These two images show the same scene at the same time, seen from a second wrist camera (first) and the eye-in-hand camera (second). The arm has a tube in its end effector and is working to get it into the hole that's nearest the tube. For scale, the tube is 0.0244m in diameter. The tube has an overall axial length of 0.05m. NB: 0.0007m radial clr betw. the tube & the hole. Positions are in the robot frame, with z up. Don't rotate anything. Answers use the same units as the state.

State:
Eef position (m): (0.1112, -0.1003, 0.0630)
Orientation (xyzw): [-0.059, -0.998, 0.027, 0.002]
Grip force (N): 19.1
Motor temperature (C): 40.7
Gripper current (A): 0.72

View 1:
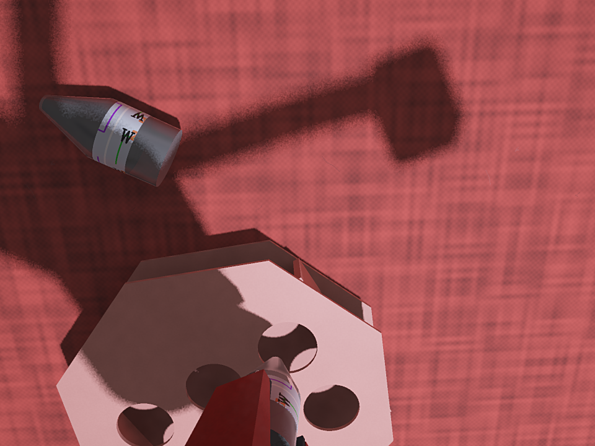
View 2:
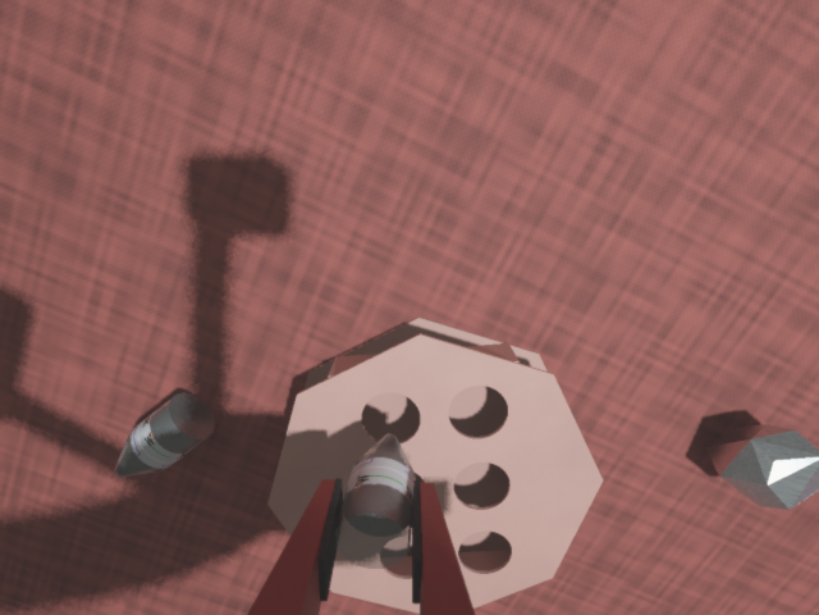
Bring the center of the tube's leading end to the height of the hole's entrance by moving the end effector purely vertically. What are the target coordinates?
(0.1112, -0.1003, 0.0564)
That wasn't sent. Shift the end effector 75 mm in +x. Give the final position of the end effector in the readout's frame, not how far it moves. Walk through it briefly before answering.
Now at (0.1112, -0.1003, 0.0630)
Move by (0.0750, 0.0000, 0.0000)
x: 0.1112 + 0.0750 = 0.1862
y: -0.1003 + 0.0000 = -0.1003
z: 0.0630 + 0.0000 = 0.0630
Answer: (0.1862, -0.1003, 0.0630)
